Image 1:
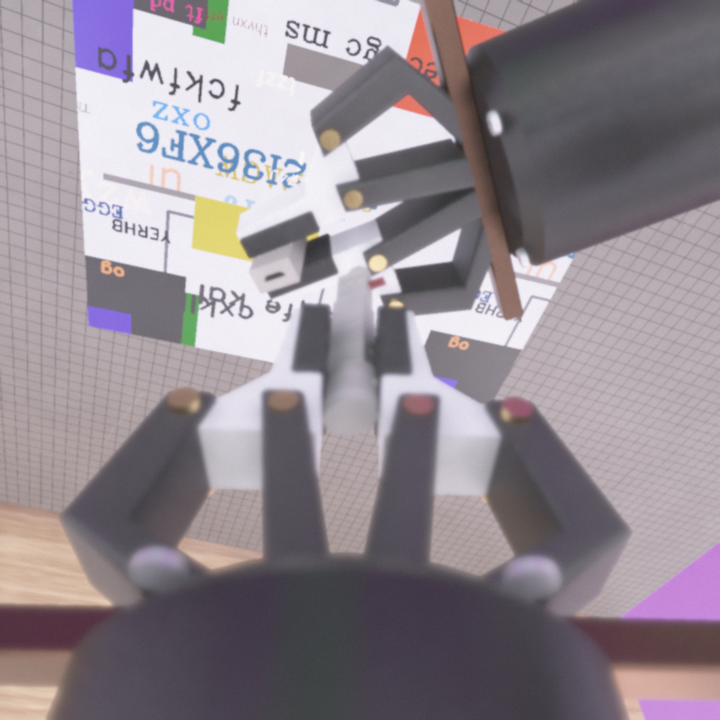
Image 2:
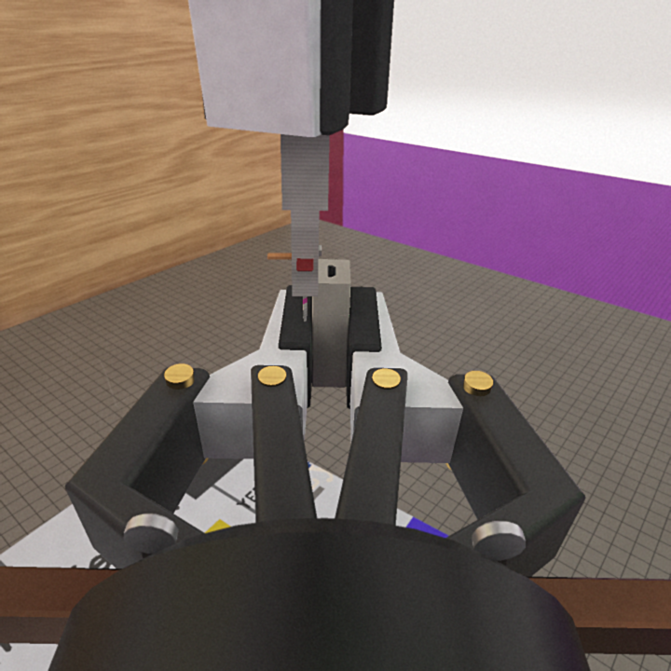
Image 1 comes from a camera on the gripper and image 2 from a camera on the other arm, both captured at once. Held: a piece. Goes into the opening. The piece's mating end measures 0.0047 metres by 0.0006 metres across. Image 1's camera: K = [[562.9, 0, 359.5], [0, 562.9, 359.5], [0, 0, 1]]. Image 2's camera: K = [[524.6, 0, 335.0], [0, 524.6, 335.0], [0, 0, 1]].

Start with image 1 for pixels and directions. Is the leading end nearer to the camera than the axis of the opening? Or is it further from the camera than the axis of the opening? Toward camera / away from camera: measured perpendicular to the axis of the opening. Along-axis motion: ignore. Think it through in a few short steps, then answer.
Image 1: leading end at [355, 267], opening at [274, 276]
Image 2: leading end at [305, 317], opening at [331, 270]
Let g be the gap along the axis, d the offset away from image 1's camera, and s the offset to the right in image 1
s ≈ 19.6 mm
In image 1 it looks -7.6 mm out along the axis: 0.51 g + 0.85 d - 0.12 s = -7.6
In image 2 it looks -7.5 mm out along the axis: 0.91 g + 0.21 d - 0.36 s = -7.5
Solving: g = 1.1 mm, d = -6.8 mm
Final answer: Nearer
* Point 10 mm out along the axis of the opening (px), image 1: [268, 296]
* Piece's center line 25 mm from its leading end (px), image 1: [353, 323]
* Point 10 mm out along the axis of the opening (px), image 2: [333, 221]
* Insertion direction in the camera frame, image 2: [-0.03, 0.85, 0.52]
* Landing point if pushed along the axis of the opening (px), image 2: [305, 323]
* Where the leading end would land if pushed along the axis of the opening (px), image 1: [355, 265]
